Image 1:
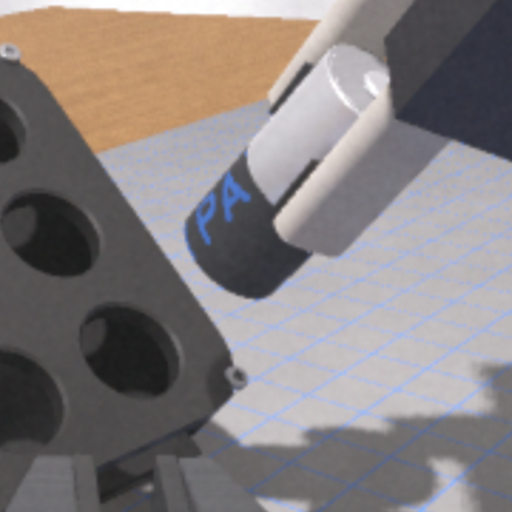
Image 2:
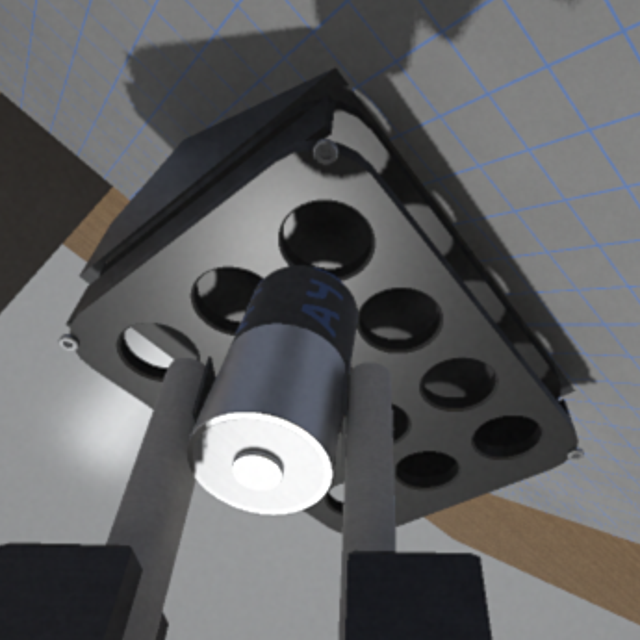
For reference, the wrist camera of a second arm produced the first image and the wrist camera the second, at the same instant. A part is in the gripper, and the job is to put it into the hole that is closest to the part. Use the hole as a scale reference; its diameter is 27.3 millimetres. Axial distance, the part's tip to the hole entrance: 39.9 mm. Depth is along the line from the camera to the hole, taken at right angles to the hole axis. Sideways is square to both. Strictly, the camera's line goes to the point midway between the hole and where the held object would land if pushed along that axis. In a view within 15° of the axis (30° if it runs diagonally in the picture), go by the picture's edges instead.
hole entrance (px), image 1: (132, 349)
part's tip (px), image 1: (231, 253)
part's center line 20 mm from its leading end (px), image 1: (286, 195)
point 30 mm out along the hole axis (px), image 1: (186, 281)
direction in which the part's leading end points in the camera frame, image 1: [-0.45, 0.52, 0.73]
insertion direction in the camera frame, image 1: [-0.34, 0.48, 0.80]
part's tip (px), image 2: (305, 312)
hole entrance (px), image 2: (326, 243)
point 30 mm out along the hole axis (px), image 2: (320, 306)
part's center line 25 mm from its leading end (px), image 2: (285, 377)
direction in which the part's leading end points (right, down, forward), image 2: [0.09, -0.60, 0.79]
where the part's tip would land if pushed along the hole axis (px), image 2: (316, 224)
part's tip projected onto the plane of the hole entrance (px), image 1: (155, 346)
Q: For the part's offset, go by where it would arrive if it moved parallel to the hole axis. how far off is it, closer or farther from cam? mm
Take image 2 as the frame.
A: closer, 6 mm
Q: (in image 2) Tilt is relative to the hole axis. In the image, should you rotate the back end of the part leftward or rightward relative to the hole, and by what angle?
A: Rightward, 5°
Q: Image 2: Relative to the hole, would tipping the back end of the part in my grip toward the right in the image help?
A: Yes
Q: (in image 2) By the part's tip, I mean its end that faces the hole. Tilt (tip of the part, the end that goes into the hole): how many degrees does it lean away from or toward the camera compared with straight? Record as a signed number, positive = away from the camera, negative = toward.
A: 6°
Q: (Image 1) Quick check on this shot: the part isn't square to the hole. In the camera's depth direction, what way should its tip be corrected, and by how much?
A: Away from the camera, 7°
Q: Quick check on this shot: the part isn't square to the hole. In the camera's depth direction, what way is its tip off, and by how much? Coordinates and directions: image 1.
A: Toward the camera, 7°
